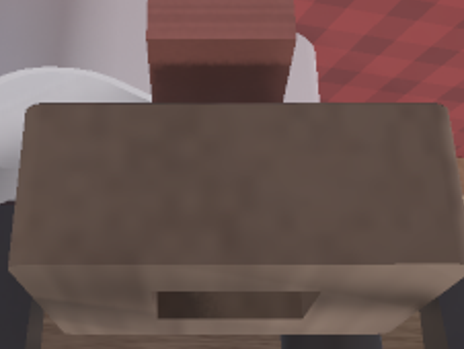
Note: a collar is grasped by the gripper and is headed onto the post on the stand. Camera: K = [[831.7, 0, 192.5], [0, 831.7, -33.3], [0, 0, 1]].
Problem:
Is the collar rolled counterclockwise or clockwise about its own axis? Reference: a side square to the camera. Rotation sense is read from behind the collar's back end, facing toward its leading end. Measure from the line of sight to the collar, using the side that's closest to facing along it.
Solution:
Clockwise
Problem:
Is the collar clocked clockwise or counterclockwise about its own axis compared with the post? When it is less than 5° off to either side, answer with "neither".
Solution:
neither
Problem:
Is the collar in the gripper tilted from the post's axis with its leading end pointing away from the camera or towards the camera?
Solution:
Towards
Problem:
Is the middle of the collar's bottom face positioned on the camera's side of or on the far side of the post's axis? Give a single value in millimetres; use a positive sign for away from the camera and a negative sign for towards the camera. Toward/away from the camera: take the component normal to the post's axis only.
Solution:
8.2
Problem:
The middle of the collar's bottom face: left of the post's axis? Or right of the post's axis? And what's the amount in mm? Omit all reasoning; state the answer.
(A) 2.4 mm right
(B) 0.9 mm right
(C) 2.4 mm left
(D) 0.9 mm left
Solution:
B
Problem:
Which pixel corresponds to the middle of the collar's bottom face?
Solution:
[229, 169]
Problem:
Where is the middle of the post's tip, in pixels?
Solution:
[219, 72]
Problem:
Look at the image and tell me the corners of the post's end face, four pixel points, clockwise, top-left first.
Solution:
[145, 38], [296, 38], [283, 102], [152, 102]
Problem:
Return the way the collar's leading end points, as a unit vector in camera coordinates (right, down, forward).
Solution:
[0.00, -0.85, 0.52]
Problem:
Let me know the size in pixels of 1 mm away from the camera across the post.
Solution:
3.7
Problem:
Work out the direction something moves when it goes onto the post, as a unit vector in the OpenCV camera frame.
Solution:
[0.00, -0.83, 0.55]
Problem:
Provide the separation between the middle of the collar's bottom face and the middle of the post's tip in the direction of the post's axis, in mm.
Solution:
9.1
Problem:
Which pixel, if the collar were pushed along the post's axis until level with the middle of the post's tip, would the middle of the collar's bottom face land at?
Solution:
[227, 101]
